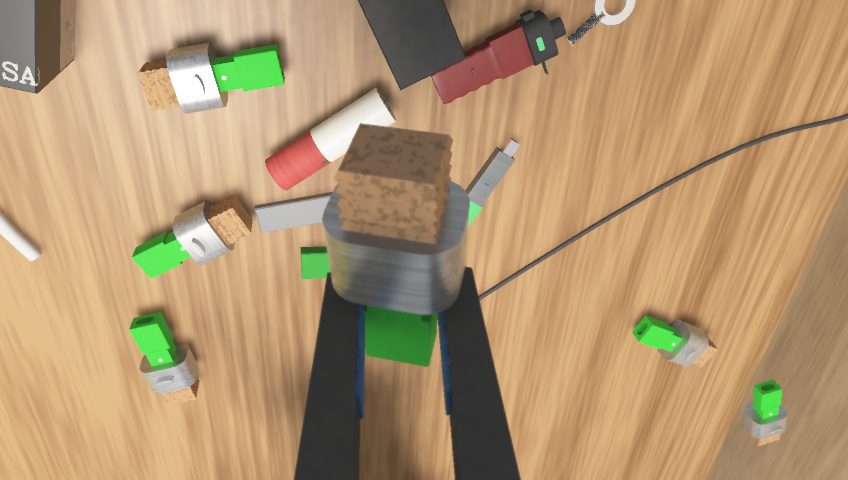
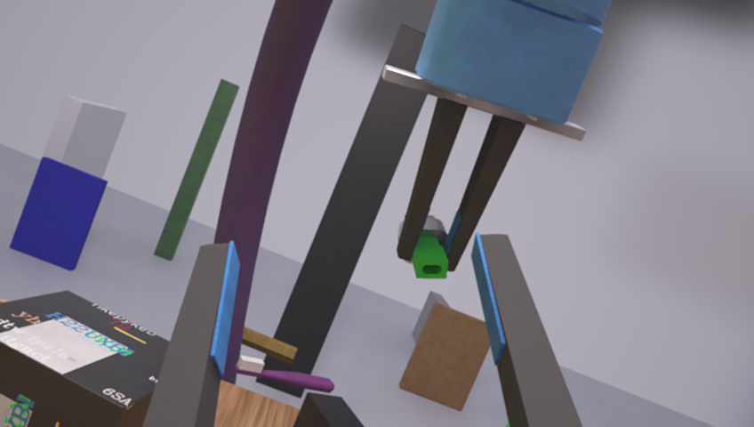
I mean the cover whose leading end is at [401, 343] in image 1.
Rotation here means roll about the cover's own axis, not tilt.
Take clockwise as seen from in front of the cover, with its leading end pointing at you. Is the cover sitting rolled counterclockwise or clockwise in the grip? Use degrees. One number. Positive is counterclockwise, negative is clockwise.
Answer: 15

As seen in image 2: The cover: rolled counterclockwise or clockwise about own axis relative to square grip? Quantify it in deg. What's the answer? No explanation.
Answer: Counterclockwise, 15 degrees

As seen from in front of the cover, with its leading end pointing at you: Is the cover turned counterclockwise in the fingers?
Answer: Yes

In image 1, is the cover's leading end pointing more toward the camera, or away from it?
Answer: Away
